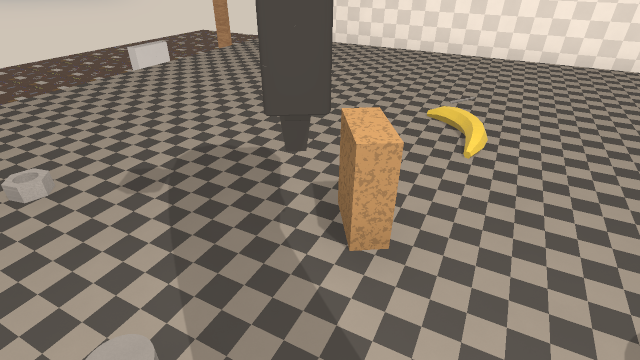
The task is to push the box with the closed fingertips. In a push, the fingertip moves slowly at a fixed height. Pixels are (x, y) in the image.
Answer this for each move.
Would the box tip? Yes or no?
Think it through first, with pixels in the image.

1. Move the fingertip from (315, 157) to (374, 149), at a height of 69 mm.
Center of mass: (364, 177)
The push is 69 mm up, and the edge of the base is 16 mm past the center of mass.
Tipping takes table friction over about 0.2, and most tables have more.
Answer: Yes
